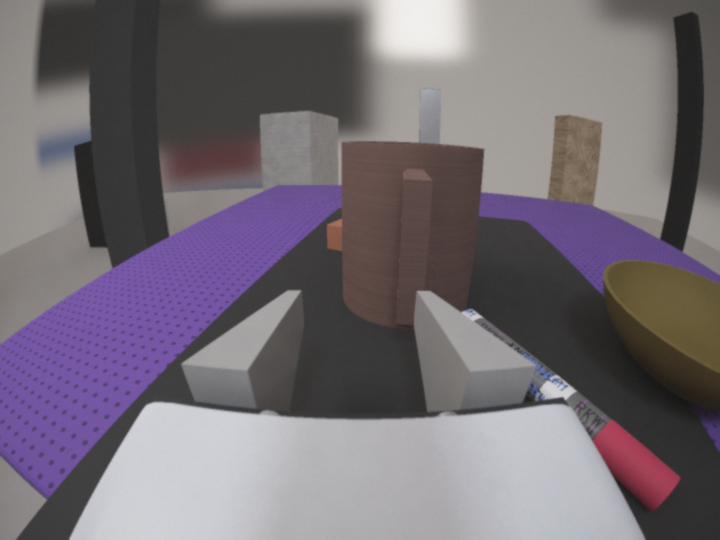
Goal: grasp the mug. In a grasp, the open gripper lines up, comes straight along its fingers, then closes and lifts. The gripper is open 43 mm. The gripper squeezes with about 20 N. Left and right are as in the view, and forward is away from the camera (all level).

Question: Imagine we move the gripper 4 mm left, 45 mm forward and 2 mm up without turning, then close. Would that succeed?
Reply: No

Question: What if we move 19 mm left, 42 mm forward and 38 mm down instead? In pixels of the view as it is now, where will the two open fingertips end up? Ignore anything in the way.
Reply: [286, 328] and [364, 329]

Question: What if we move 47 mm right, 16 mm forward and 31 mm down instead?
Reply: [412, 347] and [496, 344]

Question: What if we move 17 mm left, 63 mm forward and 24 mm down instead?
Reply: [294, 289] and [367, 289]

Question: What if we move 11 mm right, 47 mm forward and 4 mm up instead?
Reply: [339, 254] and [423, 255]
